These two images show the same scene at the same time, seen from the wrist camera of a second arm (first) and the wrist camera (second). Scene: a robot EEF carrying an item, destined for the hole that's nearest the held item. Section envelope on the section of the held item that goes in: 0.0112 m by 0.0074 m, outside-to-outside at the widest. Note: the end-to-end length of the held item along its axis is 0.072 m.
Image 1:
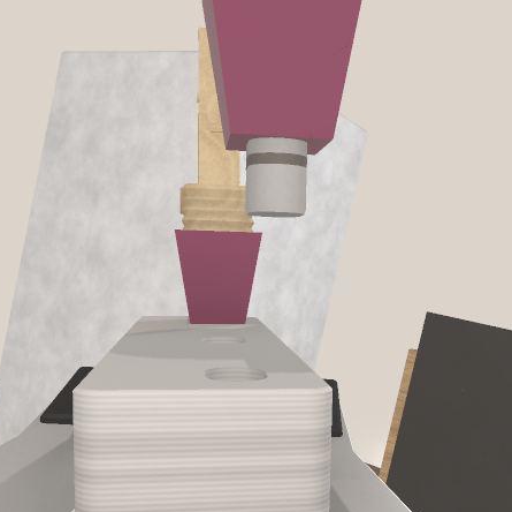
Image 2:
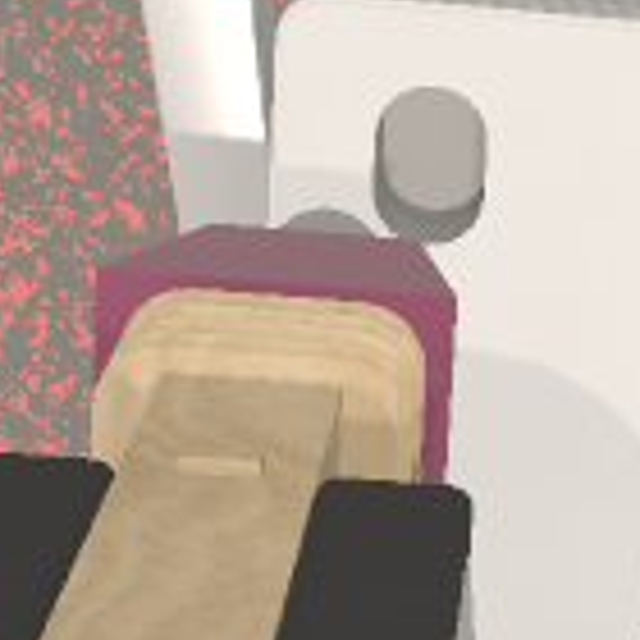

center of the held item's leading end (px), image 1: (275, 214)
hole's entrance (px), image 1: (235, 373)
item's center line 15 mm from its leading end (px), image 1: (277, 95)
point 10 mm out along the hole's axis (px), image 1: (236, 295)
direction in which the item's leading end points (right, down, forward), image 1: [-0.03, 0.99, 0.13]
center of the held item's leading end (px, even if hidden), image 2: (325, 290)
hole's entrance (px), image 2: (429, 166)
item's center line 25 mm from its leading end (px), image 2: (279, 432)
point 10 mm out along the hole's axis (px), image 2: (419, 207)
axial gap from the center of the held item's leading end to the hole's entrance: 20.5 mm
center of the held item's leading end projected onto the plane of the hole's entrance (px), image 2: (355, 198)
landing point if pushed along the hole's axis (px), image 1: (272, 370)
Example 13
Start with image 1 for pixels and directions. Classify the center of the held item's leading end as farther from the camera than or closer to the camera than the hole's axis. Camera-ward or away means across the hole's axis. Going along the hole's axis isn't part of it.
farther
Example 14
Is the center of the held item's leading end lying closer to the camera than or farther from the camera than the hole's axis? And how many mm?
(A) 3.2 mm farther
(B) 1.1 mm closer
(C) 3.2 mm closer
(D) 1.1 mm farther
A
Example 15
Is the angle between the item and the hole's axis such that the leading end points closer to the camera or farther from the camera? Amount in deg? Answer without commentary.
0°
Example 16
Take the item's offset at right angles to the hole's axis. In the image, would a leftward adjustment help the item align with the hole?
Yes
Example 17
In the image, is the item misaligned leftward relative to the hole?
No
